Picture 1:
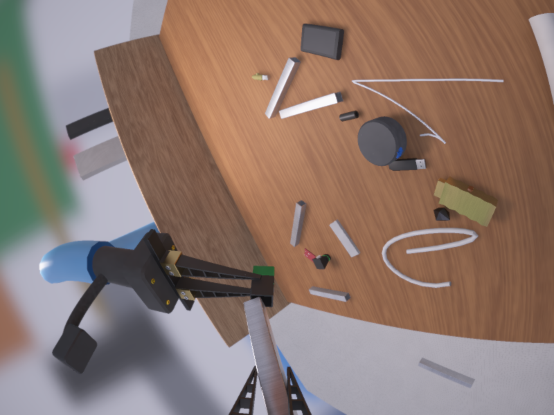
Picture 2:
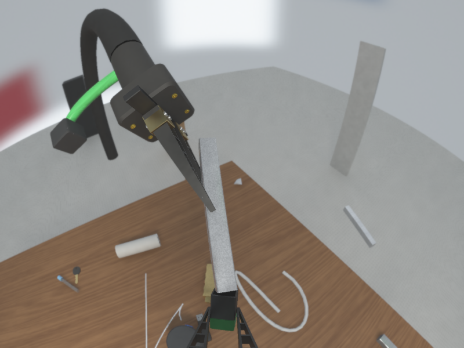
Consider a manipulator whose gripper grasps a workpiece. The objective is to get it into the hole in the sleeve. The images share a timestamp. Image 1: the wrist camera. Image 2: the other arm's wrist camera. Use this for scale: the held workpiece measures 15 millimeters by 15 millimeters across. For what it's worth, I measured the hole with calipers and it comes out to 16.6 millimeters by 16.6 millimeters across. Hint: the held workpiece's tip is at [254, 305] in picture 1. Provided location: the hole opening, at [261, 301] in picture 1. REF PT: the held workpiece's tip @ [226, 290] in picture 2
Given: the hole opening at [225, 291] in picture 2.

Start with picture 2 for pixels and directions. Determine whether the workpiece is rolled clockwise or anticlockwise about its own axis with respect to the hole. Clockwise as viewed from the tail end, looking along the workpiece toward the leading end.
Anticlockwise
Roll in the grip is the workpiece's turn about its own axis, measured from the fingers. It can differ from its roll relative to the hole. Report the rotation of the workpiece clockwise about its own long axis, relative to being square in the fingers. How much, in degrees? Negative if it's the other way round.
-19
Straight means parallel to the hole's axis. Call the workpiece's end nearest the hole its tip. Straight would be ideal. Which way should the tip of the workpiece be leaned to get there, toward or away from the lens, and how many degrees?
Away from the lens, 16°
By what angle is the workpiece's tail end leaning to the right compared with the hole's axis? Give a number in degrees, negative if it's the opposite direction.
-11
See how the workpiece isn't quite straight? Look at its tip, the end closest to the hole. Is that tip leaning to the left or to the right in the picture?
Right
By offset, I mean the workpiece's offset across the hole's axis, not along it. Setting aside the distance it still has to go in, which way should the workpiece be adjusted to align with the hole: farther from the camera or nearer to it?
Farther
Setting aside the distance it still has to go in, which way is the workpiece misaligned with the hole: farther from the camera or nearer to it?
Nearer
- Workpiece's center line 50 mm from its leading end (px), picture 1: [266, 353]
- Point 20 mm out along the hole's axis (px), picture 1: [260, 322]
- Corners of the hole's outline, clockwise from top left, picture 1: [251, 295], [271, 296], [271, 306], [252, 305]
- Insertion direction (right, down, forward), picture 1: [0.03, -0.60, 0.80]
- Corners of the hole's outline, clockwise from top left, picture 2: [216, 286], [236, 288], [234, 296], [212, 294]
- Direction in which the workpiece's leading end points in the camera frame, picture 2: [0.15, 0.91, -0.38]
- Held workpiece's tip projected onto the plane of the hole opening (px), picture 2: [226, 294]
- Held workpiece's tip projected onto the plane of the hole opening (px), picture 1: [255, 302]
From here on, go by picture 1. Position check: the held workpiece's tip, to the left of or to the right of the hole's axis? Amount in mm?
Left, 5.6 mm
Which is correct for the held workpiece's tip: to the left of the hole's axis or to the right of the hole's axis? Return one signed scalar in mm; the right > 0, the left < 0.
-5.6
